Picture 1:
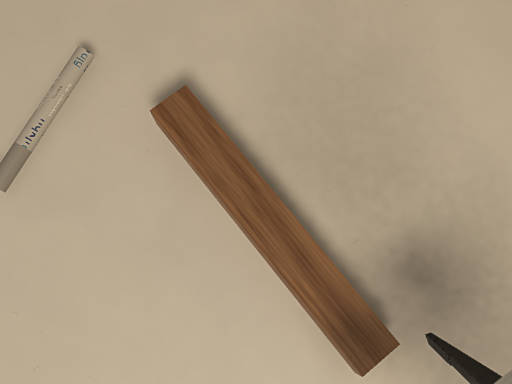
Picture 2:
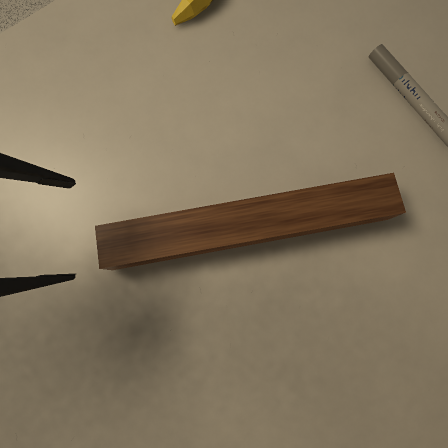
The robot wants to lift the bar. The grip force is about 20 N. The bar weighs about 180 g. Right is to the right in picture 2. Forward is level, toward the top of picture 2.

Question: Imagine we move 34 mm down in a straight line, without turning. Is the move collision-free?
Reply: Yes.
